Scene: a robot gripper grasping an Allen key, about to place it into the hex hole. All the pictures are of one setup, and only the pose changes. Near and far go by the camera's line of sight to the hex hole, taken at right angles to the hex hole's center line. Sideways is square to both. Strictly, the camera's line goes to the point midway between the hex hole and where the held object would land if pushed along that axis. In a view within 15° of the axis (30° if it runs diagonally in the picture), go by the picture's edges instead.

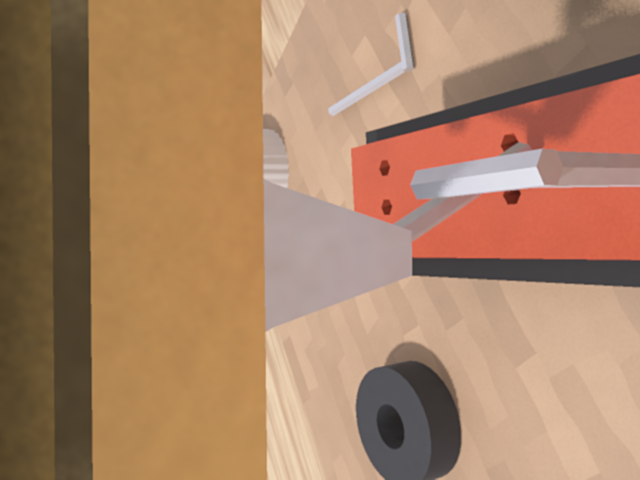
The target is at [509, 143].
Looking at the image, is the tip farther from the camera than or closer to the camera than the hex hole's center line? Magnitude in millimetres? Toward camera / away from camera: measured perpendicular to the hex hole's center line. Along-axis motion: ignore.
7.2 mm closer
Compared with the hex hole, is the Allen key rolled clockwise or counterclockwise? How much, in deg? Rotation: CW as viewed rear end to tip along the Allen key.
22 degrees clockwise

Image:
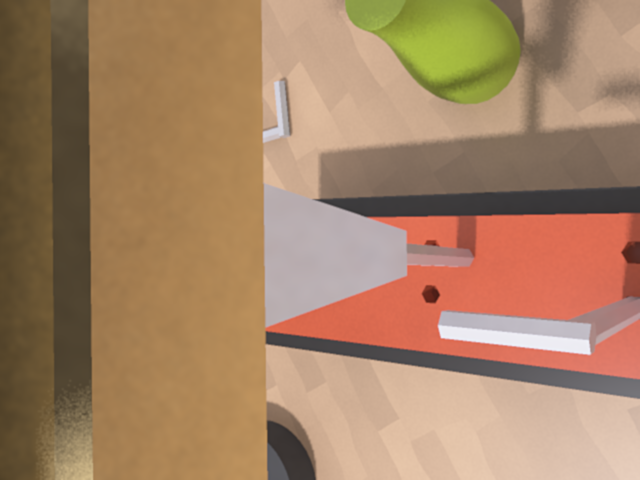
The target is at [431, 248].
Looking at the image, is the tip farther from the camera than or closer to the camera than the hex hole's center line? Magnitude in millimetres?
8.7 mm closer
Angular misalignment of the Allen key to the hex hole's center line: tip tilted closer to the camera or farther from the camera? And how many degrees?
0 degrees
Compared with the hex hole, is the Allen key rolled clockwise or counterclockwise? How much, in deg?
2 degrees counterclockwise

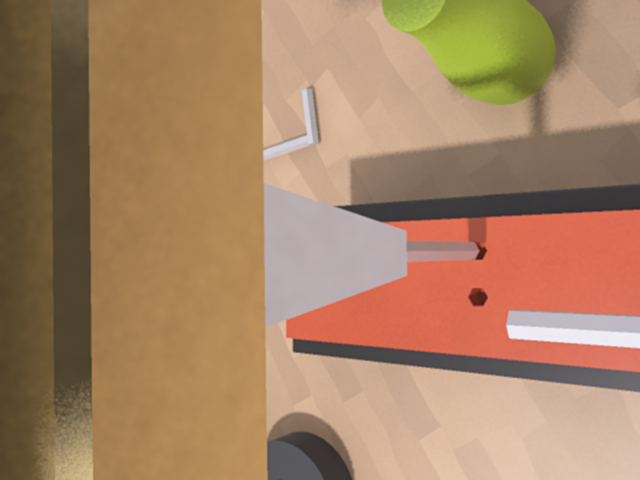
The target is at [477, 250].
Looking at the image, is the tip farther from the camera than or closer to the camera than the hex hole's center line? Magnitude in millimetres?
0.0 mm
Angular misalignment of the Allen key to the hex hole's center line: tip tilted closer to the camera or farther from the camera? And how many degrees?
0 degrees
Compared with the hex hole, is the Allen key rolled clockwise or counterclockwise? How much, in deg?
0 degrees

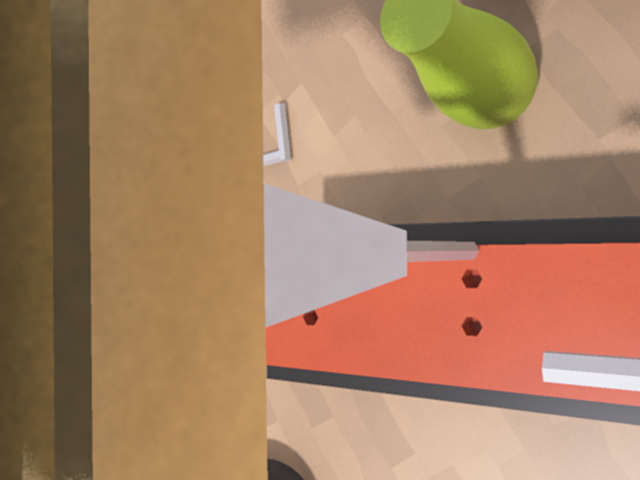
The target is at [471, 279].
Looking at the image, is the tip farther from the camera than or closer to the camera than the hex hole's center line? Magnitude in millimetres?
0.2 mm farther
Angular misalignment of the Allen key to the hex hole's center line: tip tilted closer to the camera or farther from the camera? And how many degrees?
6 degrees closer
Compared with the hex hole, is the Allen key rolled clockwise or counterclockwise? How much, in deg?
0 degrees

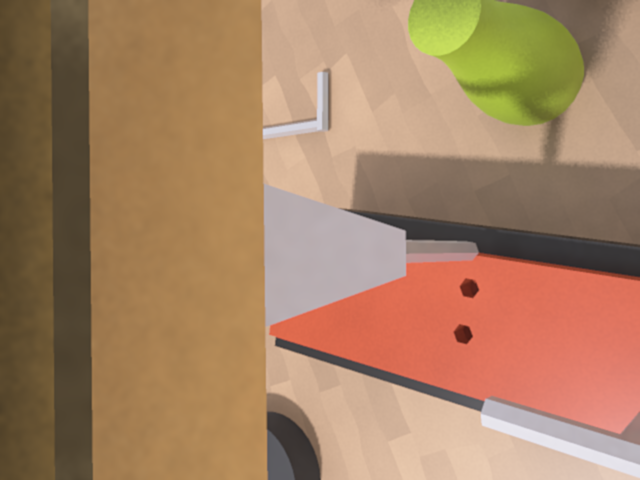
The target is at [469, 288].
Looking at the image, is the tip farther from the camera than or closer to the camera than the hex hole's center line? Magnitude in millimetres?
1.3 mm closer
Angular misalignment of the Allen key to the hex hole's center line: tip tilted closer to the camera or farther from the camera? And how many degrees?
0 degrees
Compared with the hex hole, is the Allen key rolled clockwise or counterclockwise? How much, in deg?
3 degrees clockwise

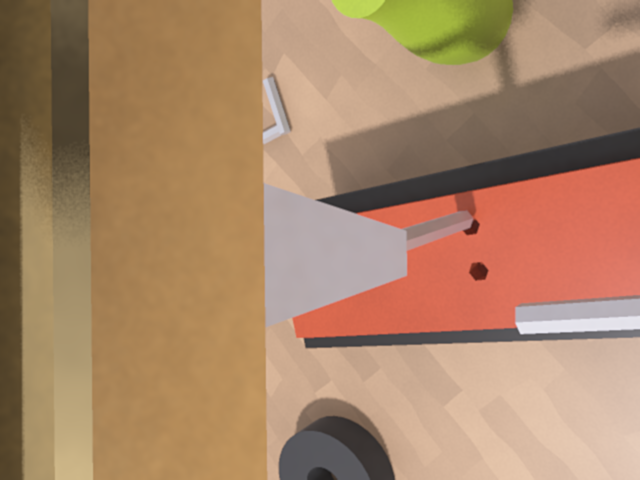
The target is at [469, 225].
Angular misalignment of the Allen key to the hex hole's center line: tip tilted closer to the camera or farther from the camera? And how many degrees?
0 degrees
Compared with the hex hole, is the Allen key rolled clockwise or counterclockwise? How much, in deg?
1 degree clockwise

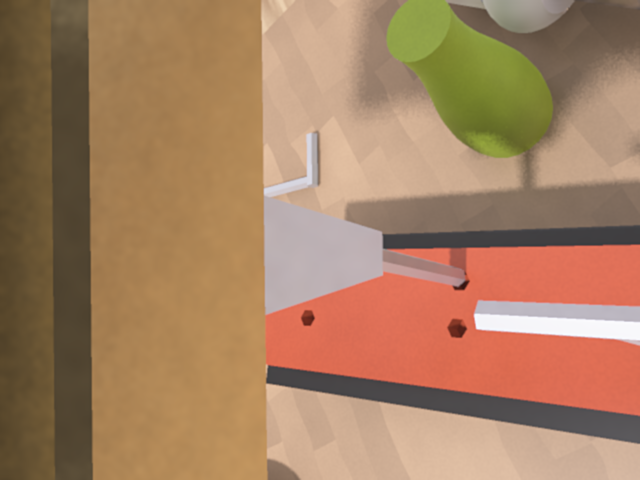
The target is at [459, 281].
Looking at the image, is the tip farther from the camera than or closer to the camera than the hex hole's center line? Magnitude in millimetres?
0.8 mm farther
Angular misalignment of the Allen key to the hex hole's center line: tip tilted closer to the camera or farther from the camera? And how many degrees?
1 degree closer
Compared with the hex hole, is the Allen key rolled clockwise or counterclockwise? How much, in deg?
18 degrees clockwise

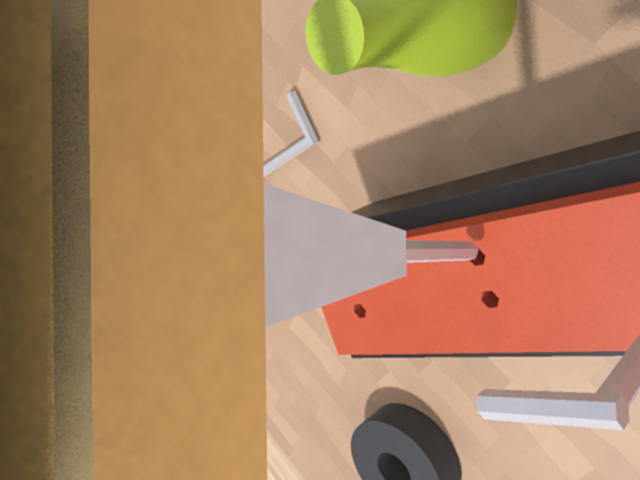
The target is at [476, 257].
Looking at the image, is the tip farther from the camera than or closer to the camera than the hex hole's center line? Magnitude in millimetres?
2.6 mm closer
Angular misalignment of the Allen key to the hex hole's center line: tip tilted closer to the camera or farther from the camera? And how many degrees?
16 degrees farther
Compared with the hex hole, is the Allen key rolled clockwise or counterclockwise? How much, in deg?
1 degree counterclockwise
